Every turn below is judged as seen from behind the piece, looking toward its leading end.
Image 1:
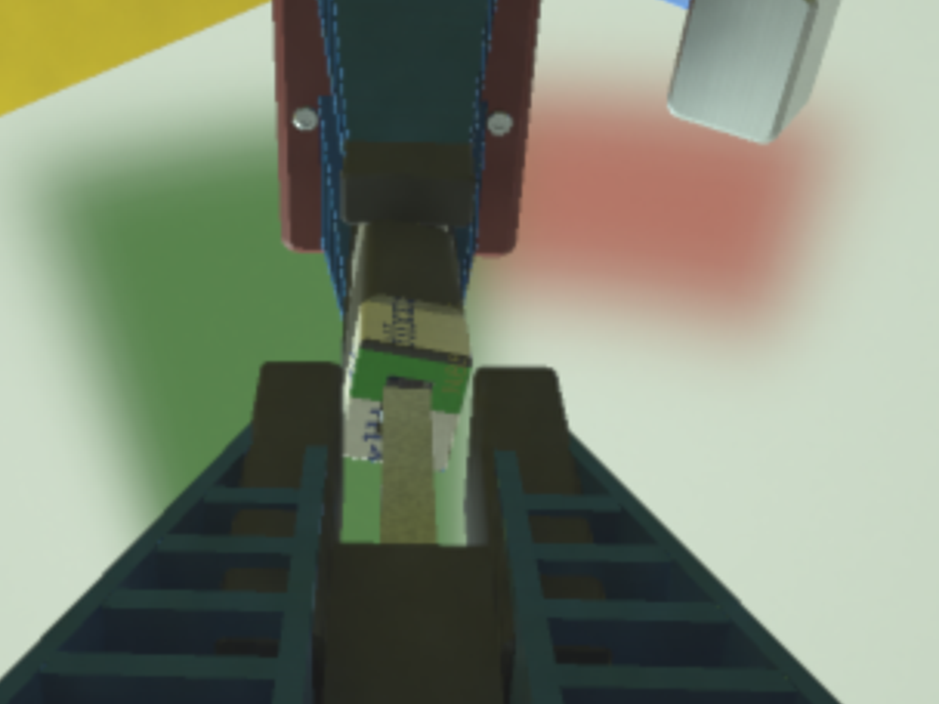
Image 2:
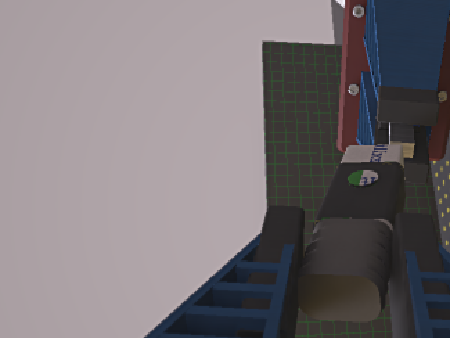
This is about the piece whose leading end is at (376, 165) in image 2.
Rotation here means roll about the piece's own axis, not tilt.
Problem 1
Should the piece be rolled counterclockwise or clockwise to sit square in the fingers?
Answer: clockwise
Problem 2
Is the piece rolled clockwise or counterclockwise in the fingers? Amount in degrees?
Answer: counterclockwise, 10°
